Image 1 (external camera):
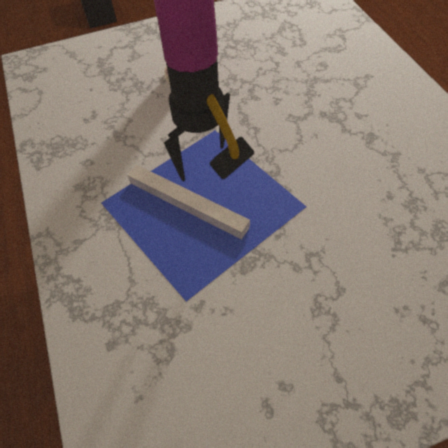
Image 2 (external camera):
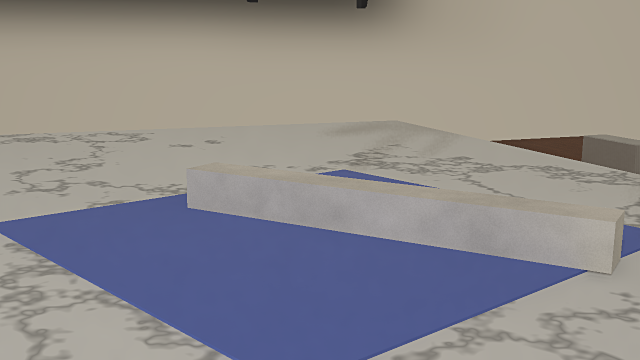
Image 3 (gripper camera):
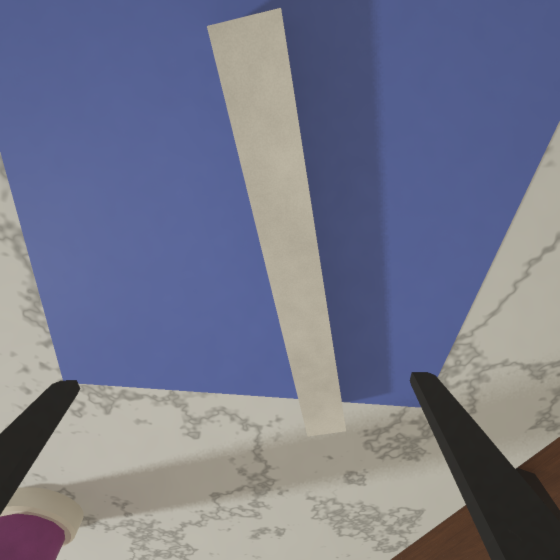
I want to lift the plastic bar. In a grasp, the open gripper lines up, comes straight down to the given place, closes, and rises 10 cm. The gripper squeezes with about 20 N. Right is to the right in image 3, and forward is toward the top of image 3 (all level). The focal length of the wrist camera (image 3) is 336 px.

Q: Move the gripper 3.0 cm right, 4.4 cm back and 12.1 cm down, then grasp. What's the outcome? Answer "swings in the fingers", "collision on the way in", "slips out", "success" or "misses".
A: success

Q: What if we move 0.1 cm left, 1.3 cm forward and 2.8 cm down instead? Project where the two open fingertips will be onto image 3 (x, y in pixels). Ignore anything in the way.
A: (107, 291) and (385, 285)

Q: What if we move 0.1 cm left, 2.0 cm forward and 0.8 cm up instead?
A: (33, 350) and (435, 341)

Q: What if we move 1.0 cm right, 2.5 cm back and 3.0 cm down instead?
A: (160, 372) and (396, 366)

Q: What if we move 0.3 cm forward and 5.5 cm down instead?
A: (142, 280) and (365, 275)
